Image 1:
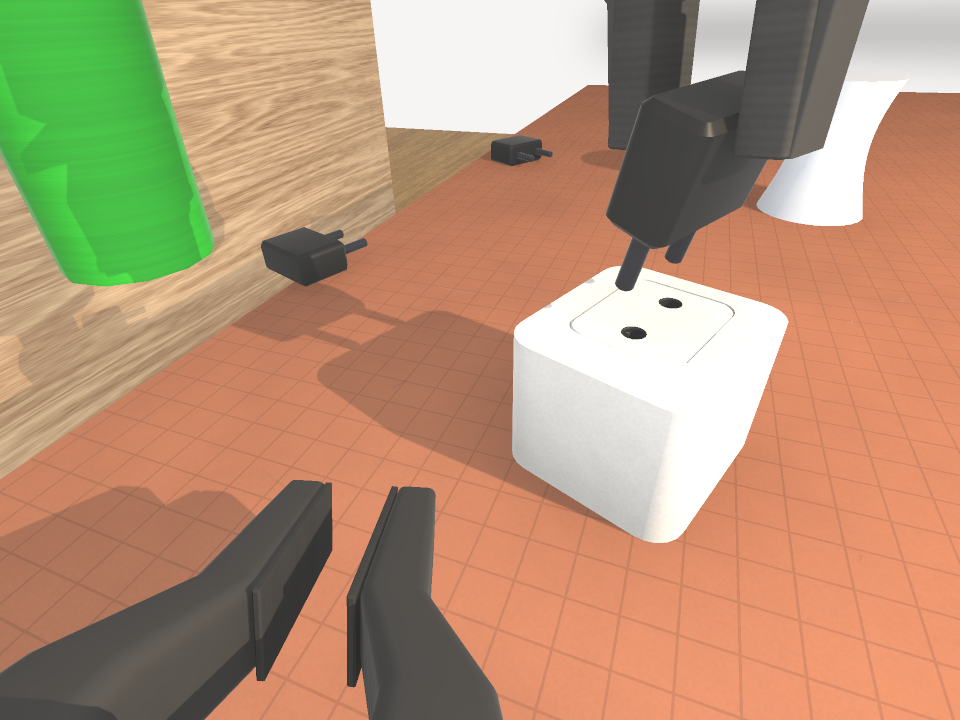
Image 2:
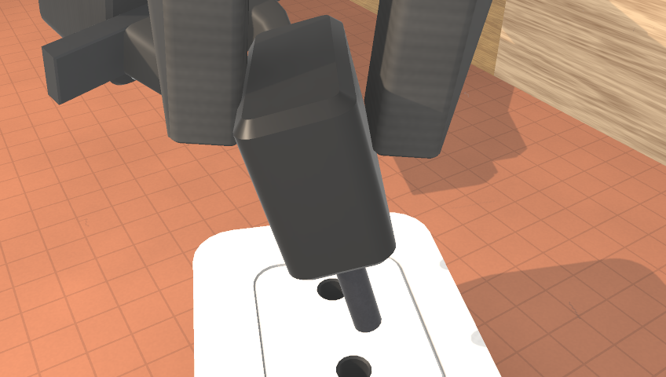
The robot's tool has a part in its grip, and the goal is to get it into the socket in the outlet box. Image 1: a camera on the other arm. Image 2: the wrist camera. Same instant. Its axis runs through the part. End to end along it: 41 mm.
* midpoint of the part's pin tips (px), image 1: (649, 272)
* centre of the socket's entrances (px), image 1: (652, 317)
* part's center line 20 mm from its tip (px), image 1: (681, 197)
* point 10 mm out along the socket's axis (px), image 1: (660, 280)
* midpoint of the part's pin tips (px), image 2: (363, 283)
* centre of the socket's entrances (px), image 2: (342, 326)
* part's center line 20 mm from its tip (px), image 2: (332, 186)
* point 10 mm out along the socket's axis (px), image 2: (343, 286)
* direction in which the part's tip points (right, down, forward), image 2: [0.26, 0.81, 0.53]
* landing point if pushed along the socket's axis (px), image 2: (361, 327)
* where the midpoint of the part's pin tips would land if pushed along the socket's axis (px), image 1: (642, 311)
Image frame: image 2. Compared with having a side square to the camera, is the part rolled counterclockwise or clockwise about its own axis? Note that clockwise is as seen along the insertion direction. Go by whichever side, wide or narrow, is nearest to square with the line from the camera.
clockwise
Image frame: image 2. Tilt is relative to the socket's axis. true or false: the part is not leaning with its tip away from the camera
true
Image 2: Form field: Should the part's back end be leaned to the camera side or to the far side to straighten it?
The back end should be leaned 2° to the camera side.
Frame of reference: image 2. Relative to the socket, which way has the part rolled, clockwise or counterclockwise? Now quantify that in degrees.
8° clockwise
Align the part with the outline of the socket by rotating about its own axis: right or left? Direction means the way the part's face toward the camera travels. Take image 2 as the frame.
right
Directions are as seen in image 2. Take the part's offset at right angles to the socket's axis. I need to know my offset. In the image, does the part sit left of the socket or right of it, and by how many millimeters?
Right of it, 3.4 mm
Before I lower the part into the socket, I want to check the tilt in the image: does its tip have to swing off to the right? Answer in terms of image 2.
No
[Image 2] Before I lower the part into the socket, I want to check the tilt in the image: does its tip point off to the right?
Yes
